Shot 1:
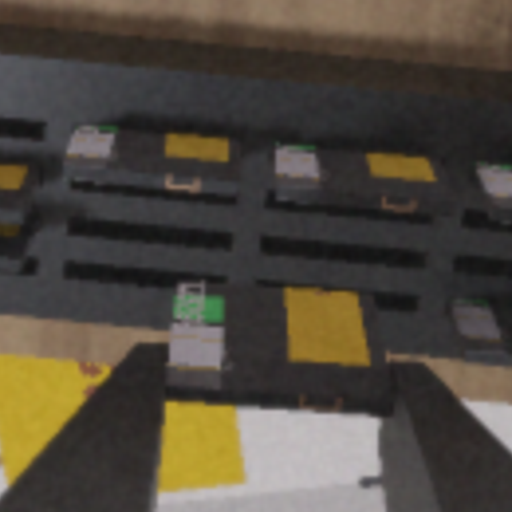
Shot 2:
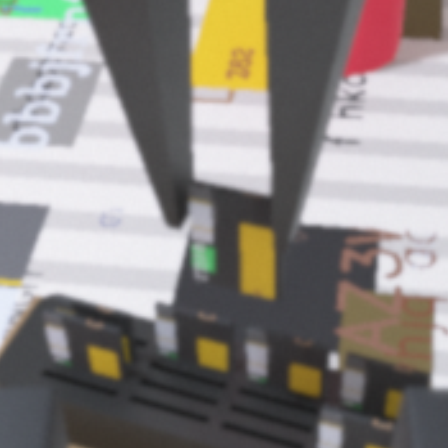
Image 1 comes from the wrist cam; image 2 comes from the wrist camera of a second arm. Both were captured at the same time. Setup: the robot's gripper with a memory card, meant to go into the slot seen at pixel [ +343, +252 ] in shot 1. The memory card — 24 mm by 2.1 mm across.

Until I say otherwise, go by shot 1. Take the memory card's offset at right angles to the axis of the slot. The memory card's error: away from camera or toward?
Toward the camera.
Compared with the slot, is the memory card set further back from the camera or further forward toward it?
Further forward
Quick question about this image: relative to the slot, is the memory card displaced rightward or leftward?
It's displaced leftward.
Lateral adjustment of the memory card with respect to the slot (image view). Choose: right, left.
Right
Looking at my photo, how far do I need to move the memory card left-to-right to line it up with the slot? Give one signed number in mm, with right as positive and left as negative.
+10 mm
